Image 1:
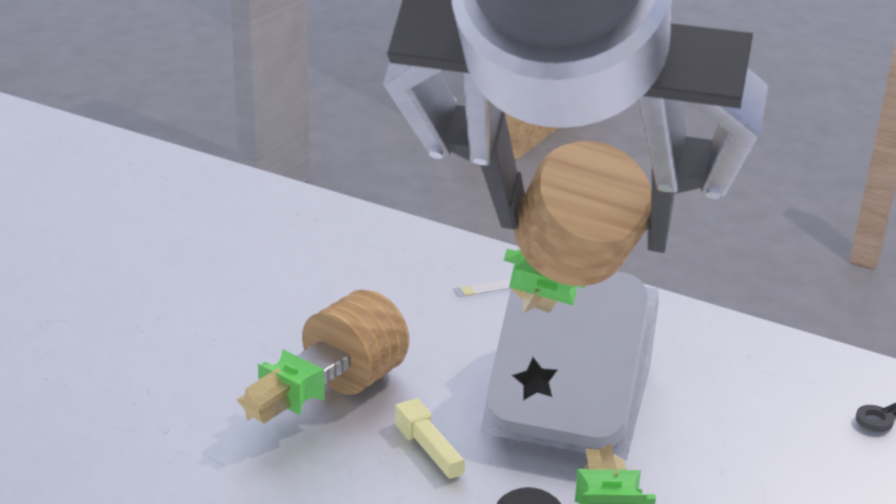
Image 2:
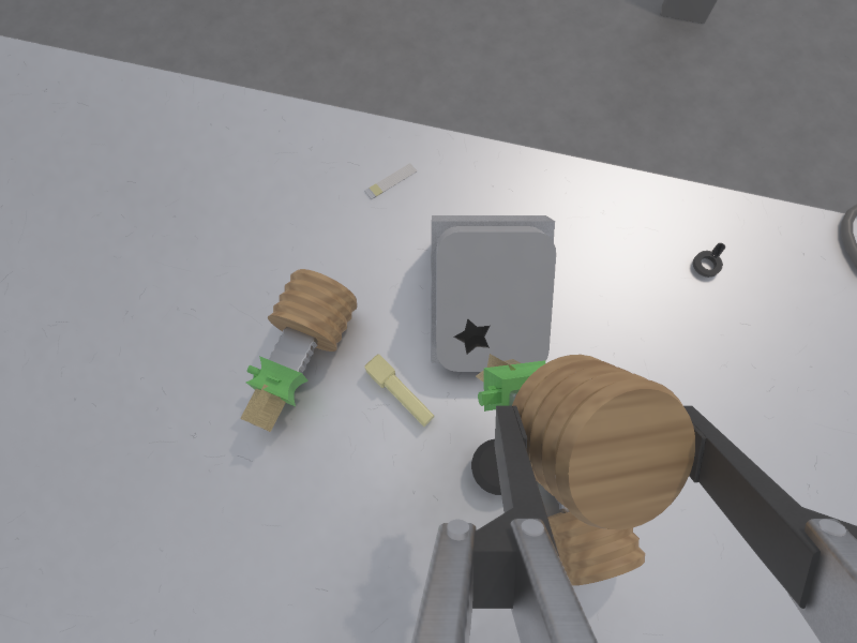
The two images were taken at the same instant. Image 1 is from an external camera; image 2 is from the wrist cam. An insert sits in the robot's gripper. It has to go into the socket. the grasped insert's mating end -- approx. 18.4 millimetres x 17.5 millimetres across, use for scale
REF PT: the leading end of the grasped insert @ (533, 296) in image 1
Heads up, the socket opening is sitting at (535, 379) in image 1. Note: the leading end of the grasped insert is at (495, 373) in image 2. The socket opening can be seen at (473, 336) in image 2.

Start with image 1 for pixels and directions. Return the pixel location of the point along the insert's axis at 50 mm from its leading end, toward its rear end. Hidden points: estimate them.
(566, 242)

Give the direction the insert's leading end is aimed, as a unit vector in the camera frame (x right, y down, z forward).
[-0.19, 0.44, 0.88]

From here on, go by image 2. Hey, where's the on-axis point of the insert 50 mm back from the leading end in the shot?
(557, 411)

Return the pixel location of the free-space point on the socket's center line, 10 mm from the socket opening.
(474, 343)

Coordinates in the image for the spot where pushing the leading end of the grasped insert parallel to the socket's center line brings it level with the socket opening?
(479, 317)

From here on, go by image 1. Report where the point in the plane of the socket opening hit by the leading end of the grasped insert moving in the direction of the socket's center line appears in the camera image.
(547, 357)

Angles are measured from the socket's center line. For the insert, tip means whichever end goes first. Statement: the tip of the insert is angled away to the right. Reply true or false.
false

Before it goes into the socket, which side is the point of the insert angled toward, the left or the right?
It's angled toward the left.

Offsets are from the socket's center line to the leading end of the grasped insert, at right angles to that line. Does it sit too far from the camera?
Yes.

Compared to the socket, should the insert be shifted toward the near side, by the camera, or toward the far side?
Toward the near side, 9 mm.

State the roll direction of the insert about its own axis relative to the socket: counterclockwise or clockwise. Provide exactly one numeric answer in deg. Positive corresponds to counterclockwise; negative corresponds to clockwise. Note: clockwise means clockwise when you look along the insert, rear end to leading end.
1

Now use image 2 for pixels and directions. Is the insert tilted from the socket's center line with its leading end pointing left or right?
Left

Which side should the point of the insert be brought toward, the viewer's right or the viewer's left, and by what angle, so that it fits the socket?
The viewer's right, 19°

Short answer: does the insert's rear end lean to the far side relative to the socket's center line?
No

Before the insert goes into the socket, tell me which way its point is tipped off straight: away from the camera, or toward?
Away
